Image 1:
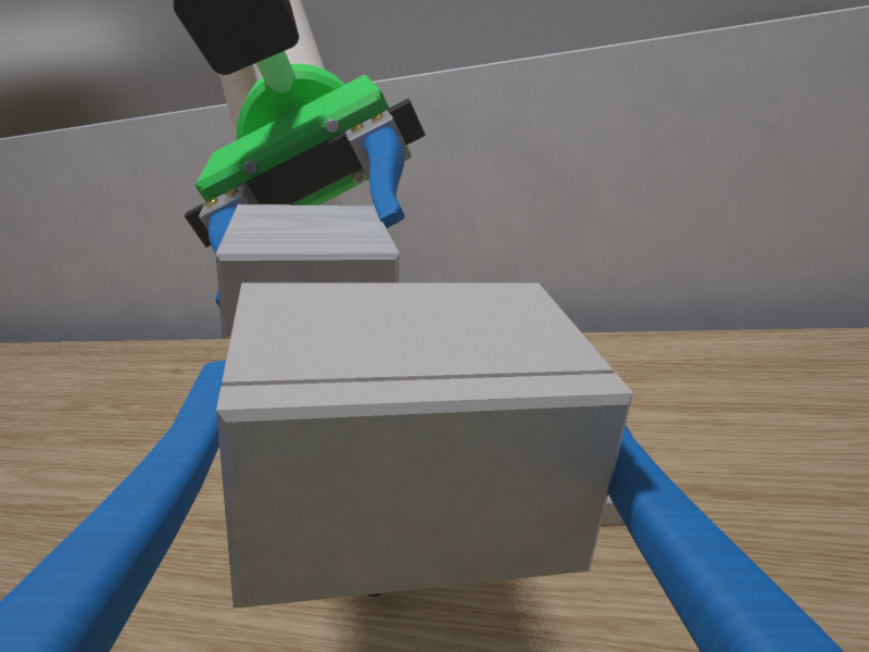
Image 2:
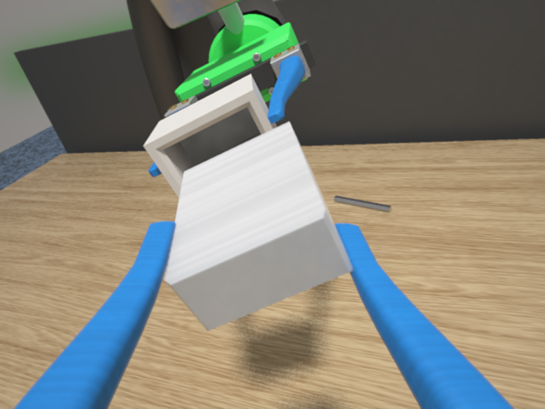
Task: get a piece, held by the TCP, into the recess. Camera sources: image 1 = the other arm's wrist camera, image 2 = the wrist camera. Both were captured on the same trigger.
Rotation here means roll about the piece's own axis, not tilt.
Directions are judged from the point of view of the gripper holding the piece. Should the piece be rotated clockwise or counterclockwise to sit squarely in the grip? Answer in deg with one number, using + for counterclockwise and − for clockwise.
-28.2
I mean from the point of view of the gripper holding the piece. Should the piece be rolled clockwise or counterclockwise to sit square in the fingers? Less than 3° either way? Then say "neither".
Clockwise
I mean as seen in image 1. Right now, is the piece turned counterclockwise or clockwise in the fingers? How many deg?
Clockwise, 28.2°
